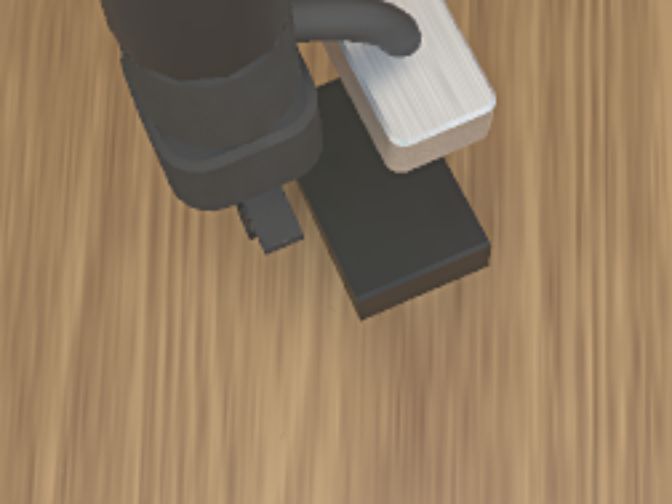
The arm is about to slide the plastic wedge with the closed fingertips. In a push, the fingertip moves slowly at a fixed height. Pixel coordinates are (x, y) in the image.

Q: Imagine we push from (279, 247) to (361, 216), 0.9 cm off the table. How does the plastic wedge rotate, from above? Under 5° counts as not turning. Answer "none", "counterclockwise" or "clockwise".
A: none
